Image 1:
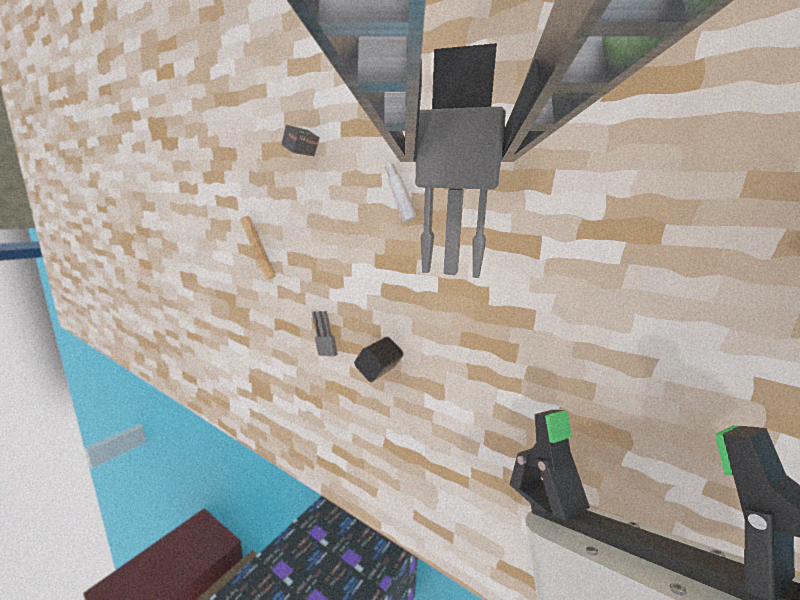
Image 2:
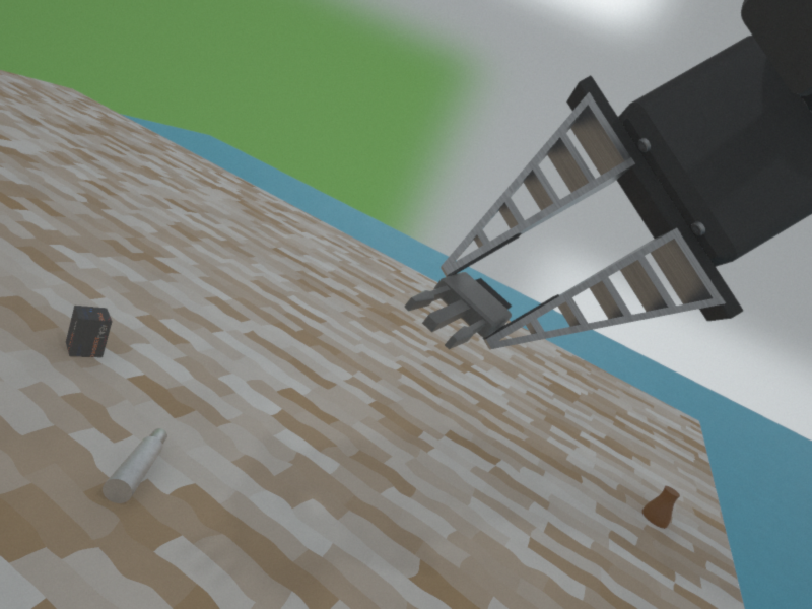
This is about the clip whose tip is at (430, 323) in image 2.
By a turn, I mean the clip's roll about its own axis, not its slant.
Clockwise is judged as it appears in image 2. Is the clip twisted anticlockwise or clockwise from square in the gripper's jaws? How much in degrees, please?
anticlockwise, 18 deg
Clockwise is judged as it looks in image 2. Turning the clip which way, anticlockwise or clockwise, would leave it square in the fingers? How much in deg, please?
clockwise, 18 deg
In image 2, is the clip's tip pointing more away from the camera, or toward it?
toward
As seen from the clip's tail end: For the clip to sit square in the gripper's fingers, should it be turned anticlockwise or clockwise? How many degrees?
anticlockwise, 18 deg
